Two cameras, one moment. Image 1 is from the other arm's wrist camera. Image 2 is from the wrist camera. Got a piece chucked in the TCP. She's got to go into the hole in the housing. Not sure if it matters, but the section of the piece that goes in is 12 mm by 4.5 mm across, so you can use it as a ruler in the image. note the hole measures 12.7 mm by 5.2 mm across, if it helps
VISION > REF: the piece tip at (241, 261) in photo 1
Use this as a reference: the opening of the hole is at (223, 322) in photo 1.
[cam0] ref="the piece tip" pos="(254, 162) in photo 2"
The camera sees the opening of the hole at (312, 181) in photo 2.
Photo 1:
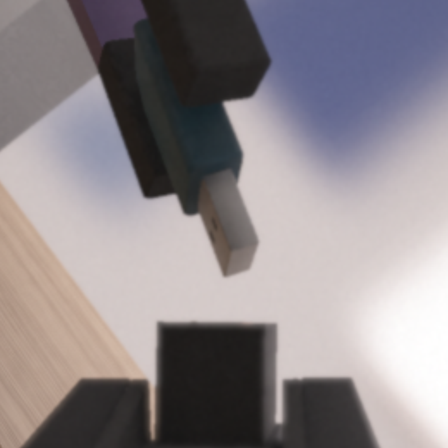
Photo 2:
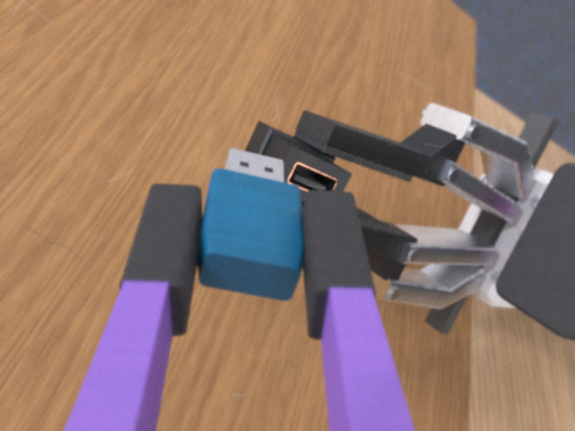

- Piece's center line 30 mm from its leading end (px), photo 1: (173, 86)
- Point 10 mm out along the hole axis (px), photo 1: (224, 238)
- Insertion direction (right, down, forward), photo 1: [-0.01, 1.00, -0.06]
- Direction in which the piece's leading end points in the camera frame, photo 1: [0.36, 0.90, -0.24]
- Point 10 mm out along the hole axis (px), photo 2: (330, 193)
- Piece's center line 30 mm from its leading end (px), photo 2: (251, 249)
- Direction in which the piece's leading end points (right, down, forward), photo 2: [-0.03, -0.59, 0.80]
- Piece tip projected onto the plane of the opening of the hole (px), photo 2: (242, 152)
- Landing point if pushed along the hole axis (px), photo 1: (240, 322)
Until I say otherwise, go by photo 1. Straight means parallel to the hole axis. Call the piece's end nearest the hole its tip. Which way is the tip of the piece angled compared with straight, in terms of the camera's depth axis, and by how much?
Toward the camera, 13.2°
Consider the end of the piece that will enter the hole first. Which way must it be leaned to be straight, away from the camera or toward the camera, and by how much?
Away from the camera, 13.2°
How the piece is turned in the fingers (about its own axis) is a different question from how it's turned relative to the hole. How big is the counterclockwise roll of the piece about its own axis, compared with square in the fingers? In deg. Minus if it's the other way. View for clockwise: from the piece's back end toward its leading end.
-11.9
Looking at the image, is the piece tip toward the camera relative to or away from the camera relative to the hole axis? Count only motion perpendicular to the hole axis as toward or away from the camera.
Away
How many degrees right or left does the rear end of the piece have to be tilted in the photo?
21.0° right.
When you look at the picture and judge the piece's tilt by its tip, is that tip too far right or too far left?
The tip is too far right.
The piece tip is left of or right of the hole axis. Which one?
Right
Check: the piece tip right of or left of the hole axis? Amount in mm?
Right, 2.2 mm
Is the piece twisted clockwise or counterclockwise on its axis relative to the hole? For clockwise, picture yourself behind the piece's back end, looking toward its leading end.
Counterclockwise
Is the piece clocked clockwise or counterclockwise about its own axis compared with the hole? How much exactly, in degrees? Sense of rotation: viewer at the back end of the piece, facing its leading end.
Counterclockwise, 14.7 degrees
